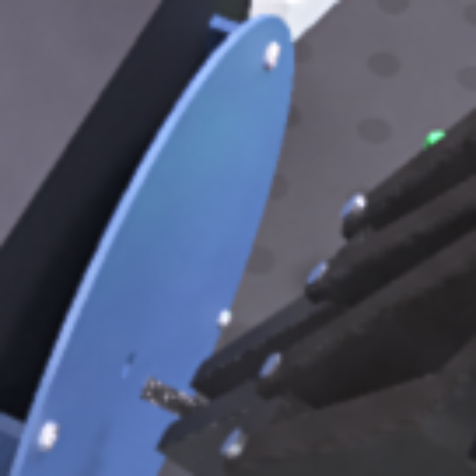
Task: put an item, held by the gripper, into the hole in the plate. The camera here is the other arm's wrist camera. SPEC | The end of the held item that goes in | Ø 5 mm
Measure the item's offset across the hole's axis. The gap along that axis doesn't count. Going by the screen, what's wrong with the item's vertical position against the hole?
It's low
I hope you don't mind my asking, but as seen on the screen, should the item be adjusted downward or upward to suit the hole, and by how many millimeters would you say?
Upward, 2.8 mm
